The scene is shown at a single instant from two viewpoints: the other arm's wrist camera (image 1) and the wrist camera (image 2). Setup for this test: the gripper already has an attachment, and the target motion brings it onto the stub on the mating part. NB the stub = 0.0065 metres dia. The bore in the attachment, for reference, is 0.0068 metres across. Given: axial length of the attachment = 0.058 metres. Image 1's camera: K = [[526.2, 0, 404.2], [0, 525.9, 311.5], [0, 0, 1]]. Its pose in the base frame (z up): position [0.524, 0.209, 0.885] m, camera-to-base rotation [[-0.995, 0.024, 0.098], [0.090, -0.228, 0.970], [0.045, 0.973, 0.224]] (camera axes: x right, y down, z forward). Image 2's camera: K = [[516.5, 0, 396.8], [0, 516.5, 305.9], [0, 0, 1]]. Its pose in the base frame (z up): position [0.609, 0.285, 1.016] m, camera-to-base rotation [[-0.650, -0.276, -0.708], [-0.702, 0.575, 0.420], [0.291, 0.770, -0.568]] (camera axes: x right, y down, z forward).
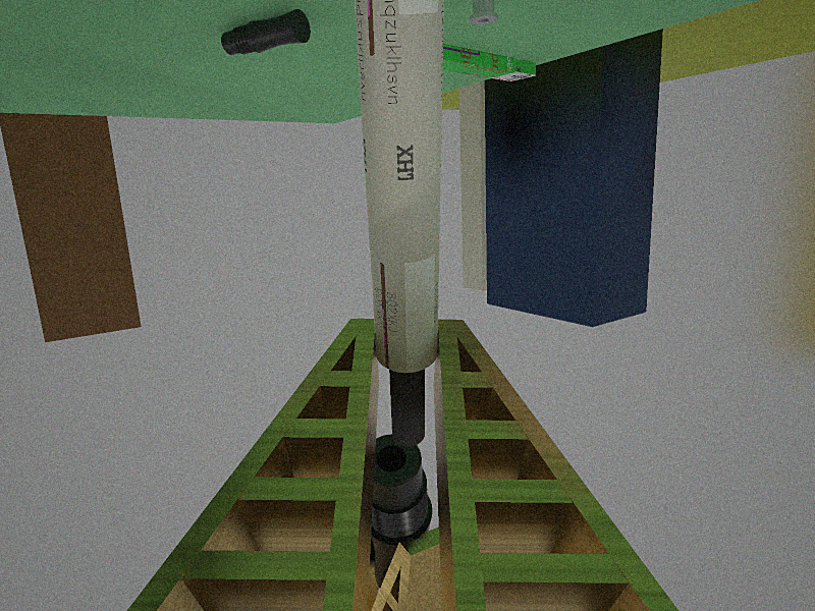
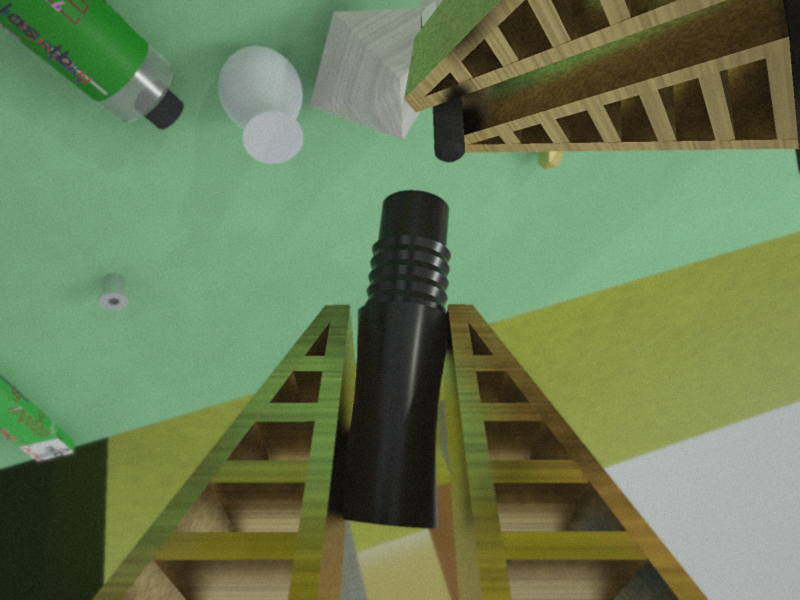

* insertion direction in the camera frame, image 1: [-0.02, -0.84, -0.54]

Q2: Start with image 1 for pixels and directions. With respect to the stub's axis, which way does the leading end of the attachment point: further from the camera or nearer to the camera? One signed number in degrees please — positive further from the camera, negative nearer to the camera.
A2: -8
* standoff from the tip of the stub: 12.7 mm
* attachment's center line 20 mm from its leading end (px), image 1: (396, 503)

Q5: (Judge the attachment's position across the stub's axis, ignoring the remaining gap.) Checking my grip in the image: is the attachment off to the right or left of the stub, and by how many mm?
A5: Left, 3.8 mm

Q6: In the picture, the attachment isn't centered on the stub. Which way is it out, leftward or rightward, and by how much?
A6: Leftward, 3.8 mm
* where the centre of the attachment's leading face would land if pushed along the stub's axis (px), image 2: (414, 157)

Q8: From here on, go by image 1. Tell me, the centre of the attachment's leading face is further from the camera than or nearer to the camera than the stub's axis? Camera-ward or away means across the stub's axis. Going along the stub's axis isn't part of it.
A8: further

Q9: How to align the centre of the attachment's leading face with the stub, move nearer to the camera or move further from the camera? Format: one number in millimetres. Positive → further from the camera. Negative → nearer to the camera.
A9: -6.3
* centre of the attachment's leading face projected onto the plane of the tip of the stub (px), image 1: (389, 416)
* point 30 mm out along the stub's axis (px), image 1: (410, 530)
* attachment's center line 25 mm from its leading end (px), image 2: (403, 326)
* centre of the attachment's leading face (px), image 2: (415, 207)

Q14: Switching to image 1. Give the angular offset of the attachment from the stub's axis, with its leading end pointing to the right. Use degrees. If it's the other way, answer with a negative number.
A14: -2

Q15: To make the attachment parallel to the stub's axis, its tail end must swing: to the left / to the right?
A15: left
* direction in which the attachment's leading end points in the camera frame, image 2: [0.10, -0.94, 0.32]
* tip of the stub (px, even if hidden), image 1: (408, 438)
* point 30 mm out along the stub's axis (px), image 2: (457, 282)
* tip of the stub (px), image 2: (450, 156)
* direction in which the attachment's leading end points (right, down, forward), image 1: [-0.05, -0.75, -0.66]
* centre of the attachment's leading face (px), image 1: (391, 458)

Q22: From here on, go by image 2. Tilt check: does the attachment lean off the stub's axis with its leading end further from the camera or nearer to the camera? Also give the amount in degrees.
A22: 6° nearer

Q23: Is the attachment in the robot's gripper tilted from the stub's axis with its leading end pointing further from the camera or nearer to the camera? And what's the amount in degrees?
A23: 6° nearer
